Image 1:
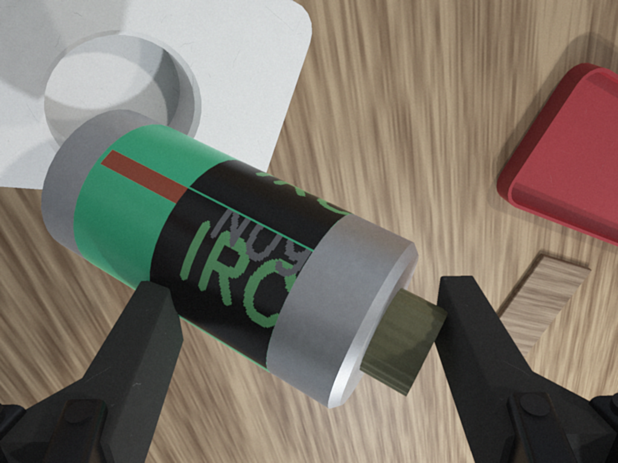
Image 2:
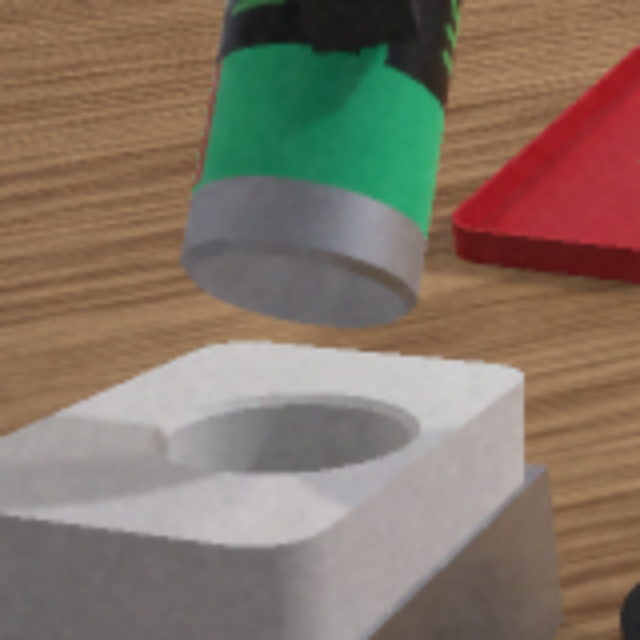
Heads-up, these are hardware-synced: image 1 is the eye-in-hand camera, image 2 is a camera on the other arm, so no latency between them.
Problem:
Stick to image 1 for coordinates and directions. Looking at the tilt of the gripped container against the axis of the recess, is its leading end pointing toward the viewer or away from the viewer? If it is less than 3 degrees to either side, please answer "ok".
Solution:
toward
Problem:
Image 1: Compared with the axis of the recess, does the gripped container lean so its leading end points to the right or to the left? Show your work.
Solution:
Leading end at (103, 179)
50 mm back along its center line: (242, 253)
If it were straight, that would be at (148, 281)
The difference has a component of 96.6 px to the right
At about 4.19 px/mm, that's 96.6 / 4.19 = 23.1 mm
Its back end leans asin(23.1 / 50) = 28° that way, so its leading end points to the left
Answer: left
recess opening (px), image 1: (126, 111)
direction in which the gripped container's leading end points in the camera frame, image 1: [-0.85, -0.43, 0.30]
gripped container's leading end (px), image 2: (299, 293)
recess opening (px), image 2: (287, 430)
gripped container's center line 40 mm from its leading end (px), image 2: (331, 96)
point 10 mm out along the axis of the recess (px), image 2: (284, 382)
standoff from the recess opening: 31.6 mm
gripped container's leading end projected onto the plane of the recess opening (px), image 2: (308, 453)
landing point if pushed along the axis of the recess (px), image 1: (84, 135)
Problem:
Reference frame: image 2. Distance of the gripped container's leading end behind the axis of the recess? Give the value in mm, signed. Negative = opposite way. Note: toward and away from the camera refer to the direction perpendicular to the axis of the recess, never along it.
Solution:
-15.6
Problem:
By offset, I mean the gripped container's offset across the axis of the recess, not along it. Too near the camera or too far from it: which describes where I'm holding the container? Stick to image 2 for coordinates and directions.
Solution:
Too near the camera.
